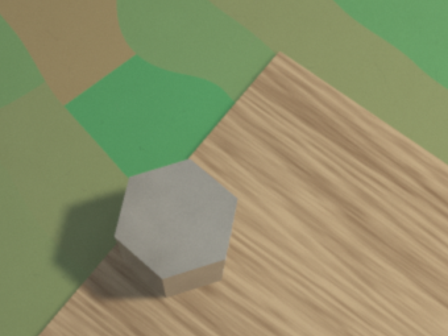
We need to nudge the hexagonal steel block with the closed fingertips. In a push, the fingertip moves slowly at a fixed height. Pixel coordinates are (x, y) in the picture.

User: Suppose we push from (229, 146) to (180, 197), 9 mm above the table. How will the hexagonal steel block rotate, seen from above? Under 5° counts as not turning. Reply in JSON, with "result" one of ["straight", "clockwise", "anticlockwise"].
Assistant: {"result": "anticlockwise"}
